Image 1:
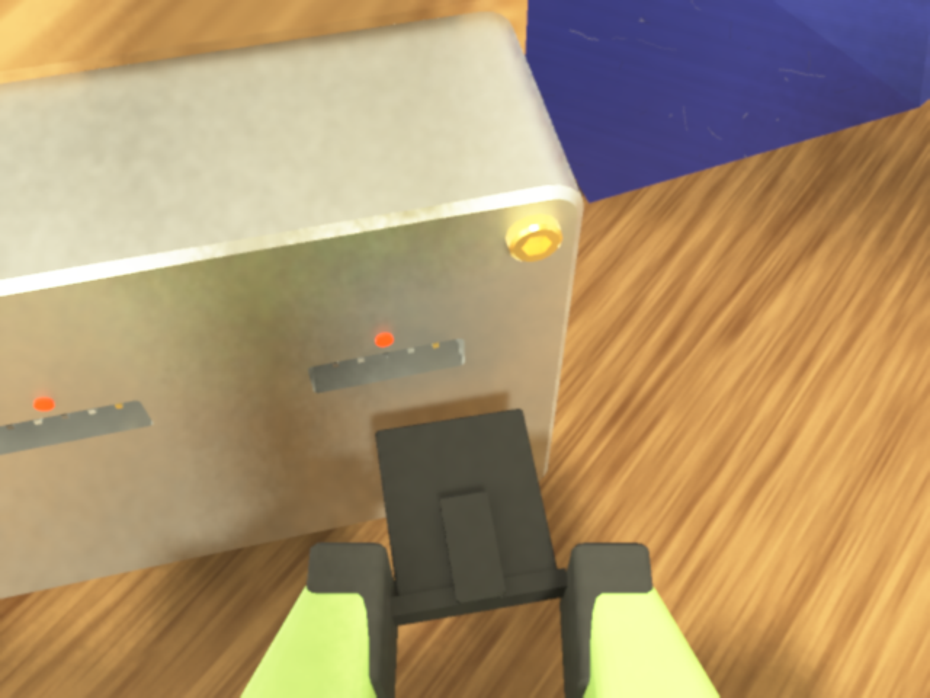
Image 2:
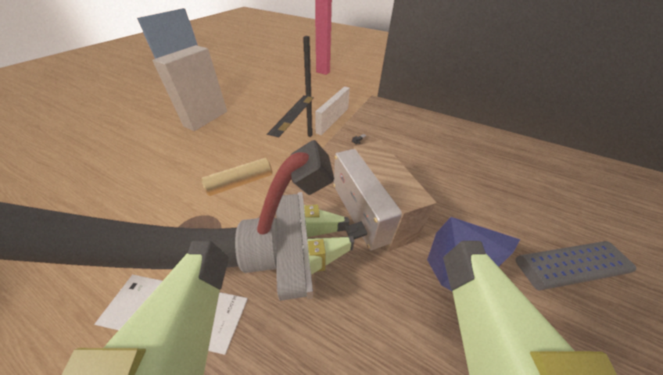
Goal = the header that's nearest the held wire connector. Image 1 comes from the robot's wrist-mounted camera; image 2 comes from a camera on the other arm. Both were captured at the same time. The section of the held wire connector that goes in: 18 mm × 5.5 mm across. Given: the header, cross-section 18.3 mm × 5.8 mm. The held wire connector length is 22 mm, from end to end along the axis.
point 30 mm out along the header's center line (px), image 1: (440, 615)
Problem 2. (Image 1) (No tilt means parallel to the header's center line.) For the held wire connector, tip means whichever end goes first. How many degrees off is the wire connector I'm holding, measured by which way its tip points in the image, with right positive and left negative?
3°
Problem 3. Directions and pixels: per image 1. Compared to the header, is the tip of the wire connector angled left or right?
Right.
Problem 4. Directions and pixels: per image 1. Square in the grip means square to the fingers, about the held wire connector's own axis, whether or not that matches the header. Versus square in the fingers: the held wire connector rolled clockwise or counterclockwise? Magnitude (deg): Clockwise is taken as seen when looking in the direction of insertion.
1° clockwise
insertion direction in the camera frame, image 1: [-0.22, -0.81, 0.55]
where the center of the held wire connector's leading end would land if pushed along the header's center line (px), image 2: (368, 226)
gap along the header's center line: 5.0 mm
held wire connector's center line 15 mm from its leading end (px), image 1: (470, 546)
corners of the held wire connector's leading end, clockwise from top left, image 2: (361, 220), (367, 232), (367, 235), (361, 223)
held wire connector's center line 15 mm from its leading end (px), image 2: (352, 231)
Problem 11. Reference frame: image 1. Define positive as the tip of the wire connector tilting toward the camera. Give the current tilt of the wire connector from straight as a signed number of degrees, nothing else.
7
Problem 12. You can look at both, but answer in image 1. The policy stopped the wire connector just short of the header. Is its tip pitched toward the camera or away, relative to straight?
Its tip is pitched toward the camera.
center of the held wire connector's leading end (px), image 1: (449, 427)
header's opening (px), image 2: (366, 218)
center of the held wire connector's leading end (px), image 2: (364, 227)
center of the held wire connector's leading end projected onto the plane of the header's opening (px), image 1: (440, 392)
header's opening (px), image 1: (388, 366)
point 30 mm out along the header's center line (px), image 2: (344, 226)
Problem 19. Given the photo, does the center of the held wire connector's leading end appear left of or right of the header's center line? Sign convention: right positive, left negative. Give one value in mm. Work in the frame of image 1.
5.5
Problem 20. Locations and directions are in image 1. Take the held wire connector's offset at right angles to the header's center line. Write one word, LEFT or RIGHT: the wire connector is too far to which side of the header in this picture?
RIGHT
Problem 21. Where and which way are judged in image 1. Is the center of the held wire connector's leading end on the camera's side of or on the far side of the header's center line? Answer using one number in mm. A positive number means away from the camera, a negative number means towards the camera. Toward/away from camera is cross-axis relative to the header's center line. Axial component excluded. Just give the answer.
8.5
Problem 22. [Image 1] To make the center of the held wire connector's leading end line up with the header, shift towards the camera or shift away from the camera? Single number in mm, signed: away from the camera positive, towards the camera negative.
-8.5
